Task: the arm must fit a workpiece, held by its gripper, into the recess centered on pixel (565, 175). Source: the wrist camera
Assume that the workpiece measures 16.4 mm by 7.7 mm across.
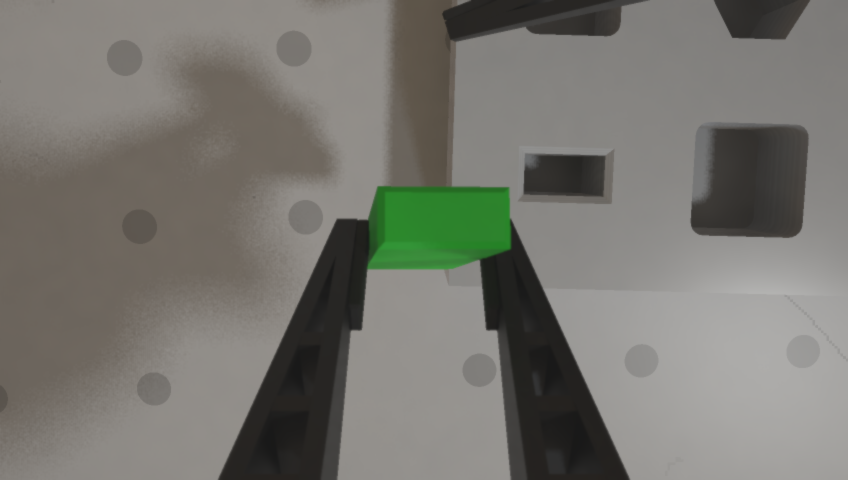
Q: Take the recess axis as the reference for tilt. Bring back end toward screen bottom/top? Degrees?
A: Toward screen bottom, 10°

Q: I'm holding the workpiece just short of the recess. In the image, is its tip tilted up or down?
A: Down

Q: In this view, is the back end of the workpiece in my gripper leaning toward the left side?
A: No

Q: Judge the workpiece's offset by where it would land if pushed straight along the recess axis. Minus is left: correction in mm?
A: 34.2 mm

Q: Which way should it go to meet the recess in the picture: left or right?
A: Right

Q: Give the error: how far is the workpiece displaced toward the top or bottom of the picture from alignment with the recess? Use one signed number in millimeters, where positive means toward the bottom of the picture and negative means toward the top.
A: +13.7 mm

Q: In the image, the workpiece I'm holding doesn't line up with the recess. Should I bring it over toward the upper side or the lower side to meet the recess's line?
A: upper

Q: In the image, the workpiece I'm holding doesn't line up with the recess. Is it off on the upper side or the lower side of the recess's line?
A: lower

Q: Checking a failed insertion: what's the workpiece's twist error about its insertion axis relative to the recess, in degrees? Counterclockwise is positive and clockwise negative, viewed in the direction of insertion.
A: 2°

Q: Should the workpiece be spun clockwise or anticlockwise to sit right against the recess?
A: clockwise

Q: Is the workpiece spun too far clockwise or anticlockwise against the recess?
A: anticlockwise
